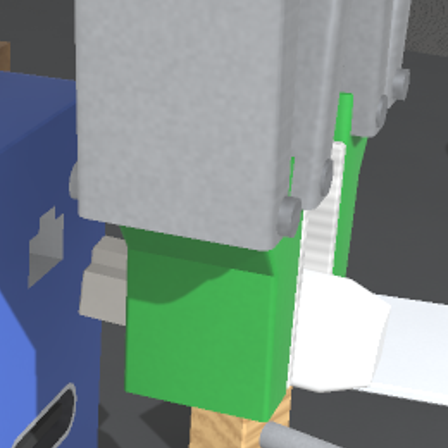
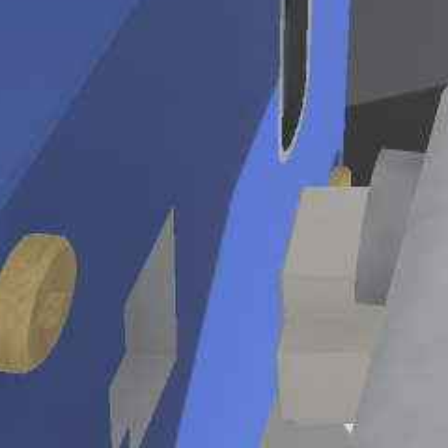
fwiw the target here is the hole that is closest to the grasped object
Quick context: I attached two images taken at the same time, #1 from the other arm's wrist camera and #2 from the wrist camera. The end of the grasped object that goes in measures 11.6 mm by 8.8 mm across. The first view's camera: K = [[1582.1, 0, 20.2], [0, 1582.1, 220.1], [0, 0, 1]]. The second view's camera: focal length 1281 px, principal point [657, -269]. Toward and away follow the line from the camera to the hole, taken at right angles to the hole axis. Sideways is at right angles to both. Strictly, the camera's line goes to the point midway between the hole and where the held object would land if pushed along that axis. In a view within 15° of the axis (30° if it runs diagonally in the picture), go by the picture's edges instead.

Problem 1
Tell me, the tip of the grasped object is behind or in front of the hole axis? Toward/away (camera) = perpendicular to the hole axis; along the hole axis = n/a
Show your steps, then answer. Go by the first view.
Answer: The first view: tip at [93, 277], hole at [46, 250]
The second view: tip at [293, 304], hole at [152, 334]
Let g be the gap along the axis, d the offset away from the first view's camera, and s the offset downward in the first view
s ≈ 2.5 mm
In the first view it looks 7.1 mm out along the axis: 0.93 g + 0.36 d = 7.1
In the second view it looks -2.3 mm across the axis (down is positive): -0.89 d - 0.45 s = -2.3
Solving: g = 7.1 mm, d = 1.3 mm
Answer: Behind
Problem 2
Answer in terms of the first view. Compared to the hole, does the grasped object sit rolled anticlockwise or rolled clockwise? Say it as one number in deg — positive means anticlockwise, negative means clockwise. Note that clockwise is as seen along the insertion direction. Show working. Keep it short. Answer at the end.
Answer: Across its tip, its midline runs from [90, 305] to [97, 248]
Matched to the hole, that would run from [90, 305] to [97, 248]
So it's rolled about 0°
Answer: 0
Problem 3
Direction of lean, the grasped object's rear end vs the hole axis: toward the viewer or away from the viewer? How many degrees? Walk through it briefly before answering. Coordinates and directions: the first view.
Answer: If it were straight, the grasped object would be seen about 71° from end-on
It's seen about 76° from end-on
Its rear end leans 76 - 71 = 5° away from the viewer, so its tip points toward the viewer
Answer: 5 deg away
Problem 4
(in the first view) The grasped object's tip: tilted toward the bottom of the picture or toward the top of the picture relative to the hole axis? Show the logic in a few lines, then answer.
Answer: Tip at [93, 277]
30 mm back along its center line: [305, 327]
If it were straight, that would be at [304, 316]
The difference has a component of 11.6 px toward the bottom of the picture
At about 7.51 px/mm, that's 11.6 / 7.51 = 1.5 mm
Its rear end leans asin(1.5 / 30) = 3° that way, so its tip points toward the top of the picture
Answer: Up
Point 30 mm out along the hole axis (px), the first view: [253, 287]
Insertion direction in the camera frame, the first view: [-0.91, -0.16, 0.38]
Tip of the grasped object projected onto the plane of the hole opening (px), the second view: [170, 291]
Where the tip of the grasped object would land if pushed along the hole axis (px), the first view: [46, 268]
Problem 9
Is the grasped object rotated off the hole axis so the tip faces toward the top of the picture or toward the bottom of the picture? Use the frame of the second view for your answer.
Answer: Down
